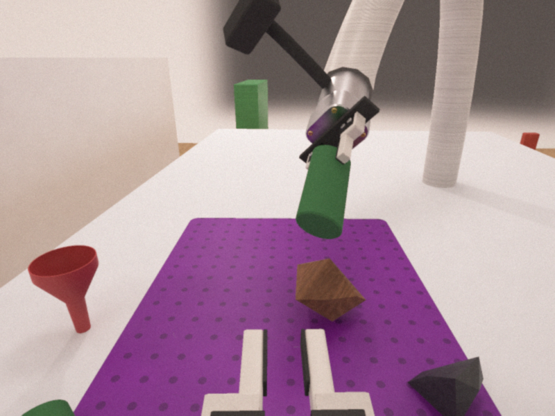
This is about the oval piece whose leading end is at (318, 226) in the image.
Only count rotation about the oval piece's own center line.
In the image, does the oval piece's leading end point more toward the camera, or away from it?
toward
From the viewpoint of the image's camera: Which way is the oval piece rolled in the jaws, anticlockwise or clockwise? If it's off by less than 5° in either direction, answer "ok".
anticlockwise
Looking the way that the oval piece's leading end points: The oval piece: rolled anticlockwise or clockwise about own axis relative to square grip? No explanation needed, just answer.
clockwise
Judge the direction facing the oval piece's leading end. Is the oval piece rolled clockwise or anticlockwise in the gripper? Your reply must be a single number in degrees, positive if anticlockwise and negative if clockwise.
11
